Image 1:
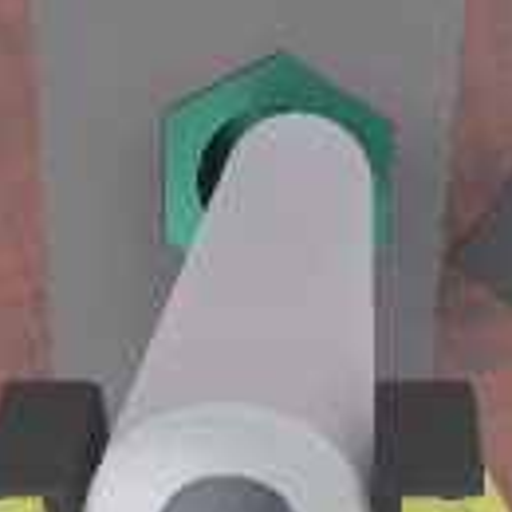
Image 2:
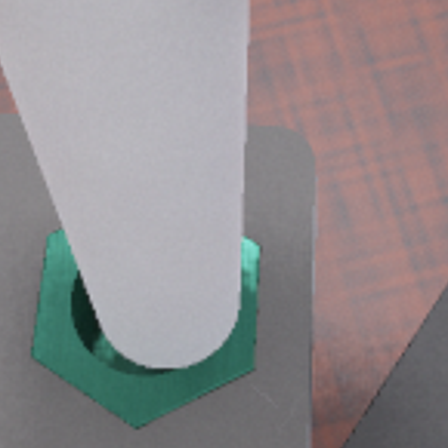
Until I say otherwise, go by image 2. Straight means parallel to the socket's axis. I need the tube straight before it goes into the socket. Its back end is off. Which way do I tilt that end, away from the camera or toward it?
Toward the camera.
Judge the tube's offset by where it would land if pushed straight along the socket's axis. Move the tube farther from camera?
Yes
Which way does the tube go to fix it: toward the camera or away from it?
Away from the camera, 1.3 mm.
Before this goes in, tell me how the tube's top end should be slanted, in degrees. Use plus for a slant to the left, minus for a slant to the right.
+2°
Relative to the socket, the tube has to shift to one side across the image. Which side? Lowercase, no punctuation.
left
